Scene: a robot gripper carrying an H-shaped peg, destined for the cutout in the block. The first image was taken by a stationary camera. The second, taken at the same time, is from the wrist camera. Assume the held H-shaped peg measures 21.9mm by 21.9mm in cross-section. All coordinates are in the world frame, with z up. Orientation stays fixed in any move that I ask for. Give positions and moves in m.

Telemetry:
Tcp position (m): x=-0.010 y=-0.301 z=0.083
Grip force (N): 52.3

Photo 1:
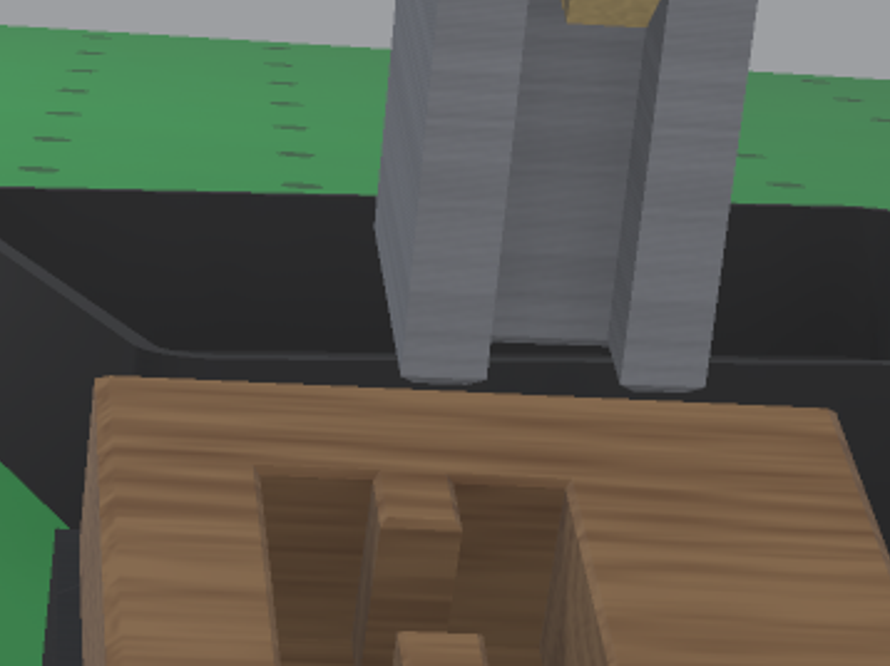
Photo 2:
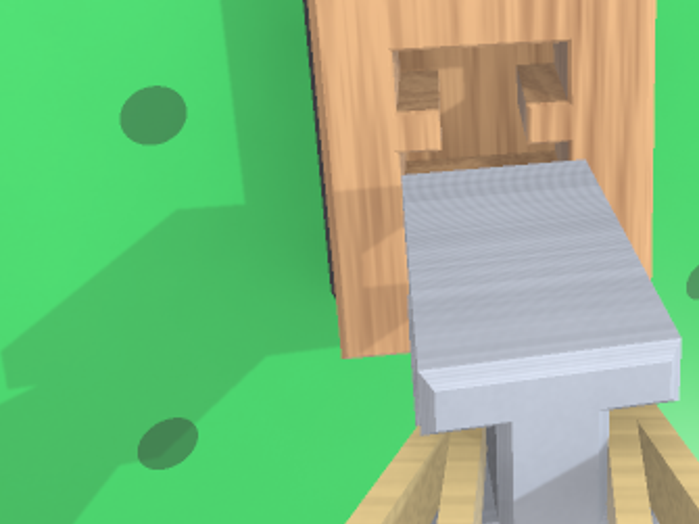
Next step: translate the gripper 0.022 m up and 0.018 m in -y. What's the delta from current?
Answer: x=0.000 y=-0.018 z=0.022
